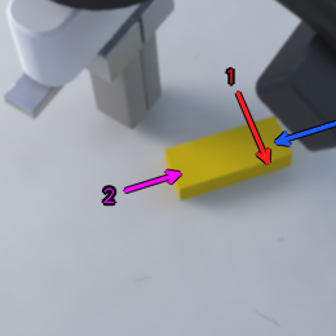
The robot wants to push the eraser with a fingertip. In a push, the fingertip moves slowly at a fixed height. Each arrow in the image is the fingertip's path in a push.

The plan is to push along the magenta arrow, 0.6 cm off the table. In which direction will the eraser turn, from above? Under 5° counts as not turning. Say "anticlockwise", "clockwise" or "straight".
straight
